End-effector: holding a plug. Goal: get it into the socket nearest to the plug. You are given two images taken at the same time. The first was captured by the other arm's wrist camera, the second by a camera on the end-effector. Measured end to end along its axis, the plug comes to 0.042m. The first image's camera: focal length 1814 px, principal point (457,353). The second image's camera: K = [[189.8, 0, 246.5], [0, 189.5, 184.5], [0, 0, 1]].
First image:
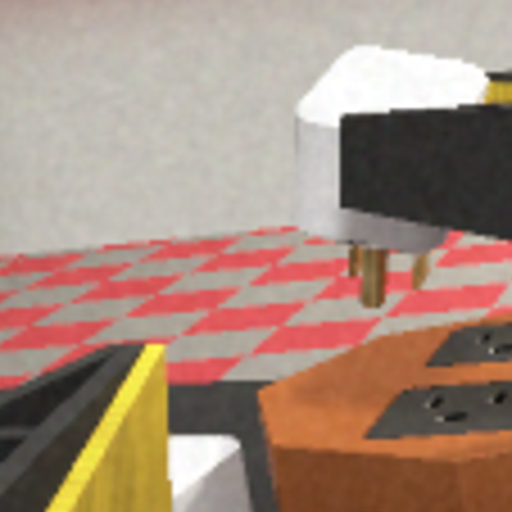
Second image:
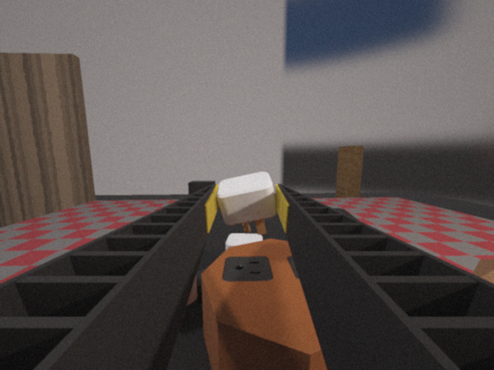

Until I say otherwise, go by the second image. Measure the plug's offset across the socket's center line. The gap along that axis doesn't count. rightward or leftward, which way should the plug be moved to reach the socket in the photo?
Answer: leftward
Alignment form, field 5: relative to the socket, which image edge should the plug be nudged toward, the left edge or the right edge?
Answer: Left edge
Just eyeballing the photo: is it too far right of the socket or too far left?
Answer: It's too far right.
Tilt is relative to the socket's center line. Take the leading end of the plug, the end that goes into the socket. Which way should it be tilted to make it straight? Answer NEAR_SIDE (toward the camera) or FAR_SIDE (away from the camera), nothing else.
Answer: NEAR_SIDE
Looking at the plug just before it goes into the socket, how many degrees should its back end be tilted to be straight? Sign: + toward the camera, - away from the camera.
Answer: -17°
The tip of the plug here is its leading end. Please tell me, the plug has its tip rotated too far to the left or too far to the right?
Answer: Too far to the right.
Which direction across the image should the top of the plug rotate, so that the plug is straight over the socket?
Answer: Right
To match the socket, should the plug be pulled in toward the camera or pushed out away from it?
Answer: Pulled in
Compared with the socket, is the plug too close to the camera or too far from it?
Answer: Too far
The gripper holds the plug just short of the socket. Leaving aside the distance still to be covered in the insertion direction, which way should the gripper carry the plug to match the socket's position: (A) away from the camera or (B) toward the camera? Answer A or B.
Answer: B
